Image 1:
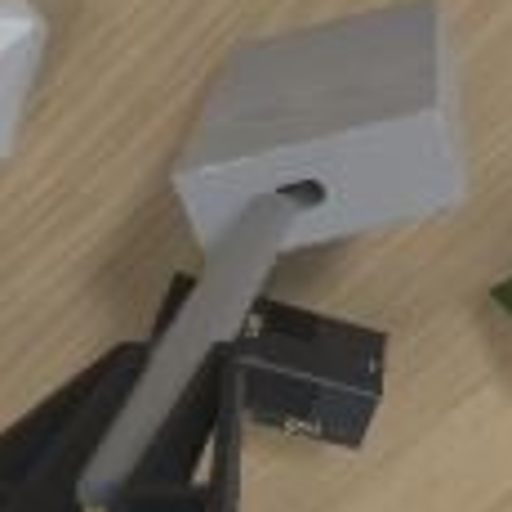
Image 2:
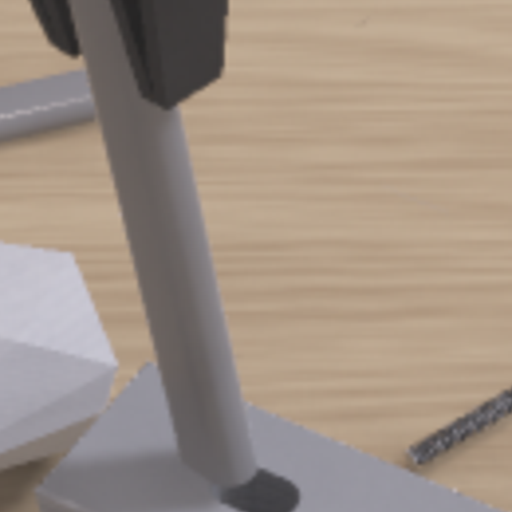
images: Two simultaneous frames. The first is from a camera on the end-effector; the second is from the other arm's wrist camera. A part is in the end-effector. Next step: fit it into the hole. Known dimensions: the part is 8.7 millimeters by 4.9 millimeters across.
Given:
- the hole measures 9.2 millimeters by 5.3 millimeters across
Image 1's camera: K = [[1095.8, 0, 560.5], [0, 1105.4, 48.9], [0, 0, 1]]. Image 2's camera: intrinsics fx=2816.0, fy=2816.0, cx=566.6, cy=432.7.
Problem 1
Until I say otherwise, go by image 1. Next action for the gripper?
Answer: Tilt the part's tail end 7 degrees right, pivoting on its tip. Twist it 13 degrees counterclockwise, as seen from its tail end. Move the part 3.5 mm right and 1.8 mm to the near side. Then slide it straight in.

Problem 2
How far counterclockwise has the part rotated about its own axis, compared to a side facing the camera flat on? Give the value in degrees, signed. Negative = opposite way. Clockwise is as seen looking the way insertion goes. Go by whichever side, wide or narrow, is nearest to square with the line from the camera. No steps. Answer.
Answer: 31

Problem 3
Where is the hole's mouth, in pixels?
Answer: (298, 196)

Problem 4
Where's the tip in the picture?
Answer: (273, 205)

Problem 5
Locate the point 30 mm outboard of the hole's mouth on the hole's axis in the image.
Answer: (274, 299)

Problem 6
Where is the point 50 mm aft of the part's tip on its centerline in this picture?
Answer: (172, 386)

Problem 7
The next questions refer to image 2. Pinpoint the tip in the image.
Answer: (219, 465)

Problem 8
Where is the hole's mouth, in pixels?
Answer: (255, 491)

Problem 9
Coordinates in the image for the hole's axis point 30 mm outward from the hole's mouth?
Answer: (211, 272)

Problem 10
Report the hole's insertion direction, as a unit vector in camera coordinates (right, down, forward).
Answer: [0.04, 0.65, 0.76]

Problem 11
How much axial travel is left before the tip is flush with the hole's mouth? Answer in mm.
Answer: 1.4 mm

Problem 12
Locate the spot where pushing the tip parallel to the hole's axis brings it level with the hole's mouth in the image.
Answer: (221, 474)

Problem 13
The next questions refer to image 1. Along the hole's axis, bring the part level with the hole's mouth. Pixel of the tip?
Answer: (275, 201)

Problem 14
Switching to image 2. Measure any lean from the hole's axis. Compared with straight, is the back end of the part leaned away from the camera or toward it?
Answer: Away from the camera

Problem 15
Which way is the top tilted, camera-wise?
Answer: Away from the camera.

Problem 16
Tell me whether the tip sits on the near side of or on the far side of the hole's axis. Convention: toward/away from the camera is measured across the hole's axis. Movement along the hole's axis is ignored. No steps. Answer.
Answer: Far side

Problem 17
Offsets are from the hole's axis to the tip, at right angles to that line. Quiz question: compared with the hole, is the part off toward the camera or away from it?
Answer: Away from it

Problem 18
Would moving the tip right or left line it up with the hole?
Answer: Right

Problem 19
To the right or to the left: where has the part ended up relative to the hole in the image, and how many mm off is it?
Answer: To the left, 2.7 mm
